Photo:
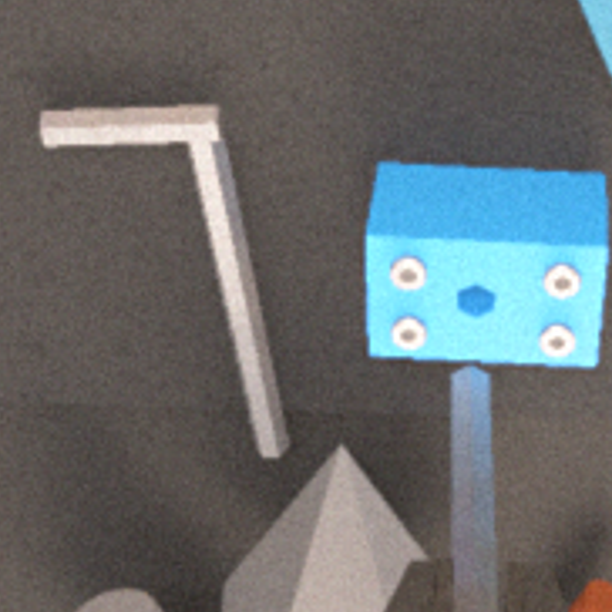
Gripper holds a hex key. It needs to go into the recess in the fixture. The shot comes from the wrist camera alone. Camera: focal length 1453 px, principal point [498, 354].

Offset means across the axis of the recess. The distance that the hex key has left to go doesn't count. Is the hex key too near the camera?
No
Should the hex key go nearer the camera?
Yes
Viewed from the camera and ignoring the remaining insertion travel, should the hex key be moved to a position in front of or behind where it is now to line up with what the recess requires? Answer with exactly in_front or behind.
in_front
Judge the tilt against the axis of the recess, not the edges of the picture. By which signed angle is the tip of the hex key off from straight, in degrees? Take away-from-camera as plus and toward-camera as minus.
+12°
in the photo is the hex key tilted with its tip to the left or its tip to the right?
left
